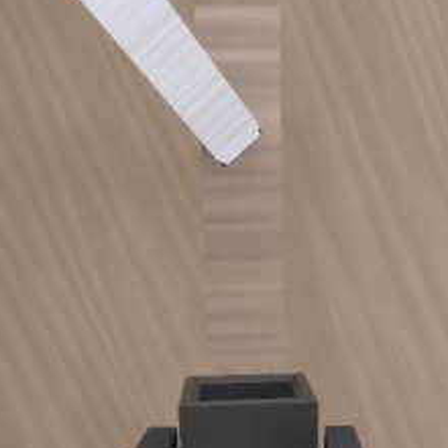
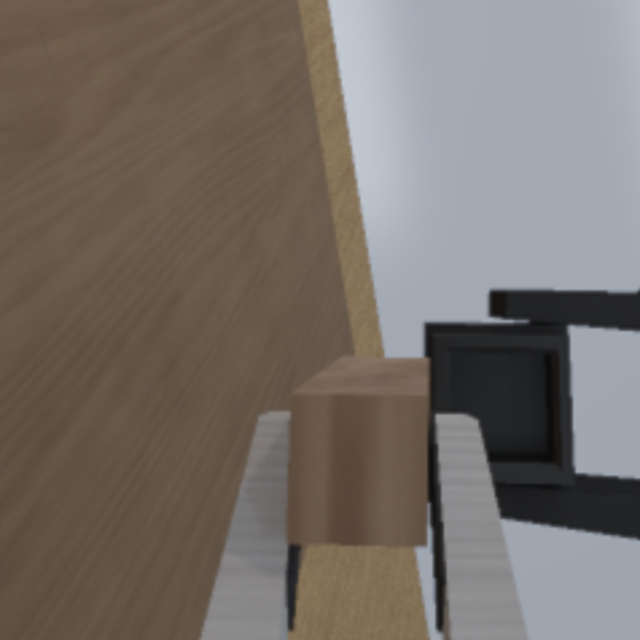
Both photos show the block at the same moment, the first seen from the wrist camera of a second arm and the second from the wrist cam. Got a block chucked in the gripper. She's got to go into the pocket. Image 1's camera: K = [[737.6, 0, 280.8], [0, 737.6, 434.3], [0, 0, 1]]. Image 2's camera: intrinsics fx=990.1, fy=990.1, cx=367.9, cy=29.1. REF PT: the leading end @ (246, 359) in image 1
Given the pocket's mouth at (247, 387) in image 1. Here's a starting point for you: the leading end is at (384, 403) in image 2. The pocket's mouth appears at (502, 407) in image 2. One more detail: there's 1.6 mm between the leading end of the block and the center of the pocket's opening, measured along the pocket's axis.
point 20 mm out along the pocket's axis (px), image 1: (243, 282)
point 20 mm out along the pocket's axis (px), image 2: (510, 421)
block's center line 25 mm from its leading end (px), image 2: (377, 421)
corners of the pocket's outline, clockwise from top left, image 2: (449, 352), (552, 354), (555, 464), (450, 462)
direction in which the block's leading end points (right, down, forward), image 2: [0.06, 0.26, 0.96]
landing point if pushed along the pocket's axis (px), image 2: (385, 402)
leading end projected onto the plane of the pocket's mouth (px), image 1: (246, 366)

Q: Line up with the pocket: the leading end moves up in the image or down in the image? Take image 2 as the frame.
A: down

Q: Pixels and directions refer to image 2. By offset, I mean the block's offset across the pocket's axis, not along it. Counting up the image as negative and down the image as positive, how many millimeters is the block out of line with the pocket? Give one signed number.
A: -0.7 mm
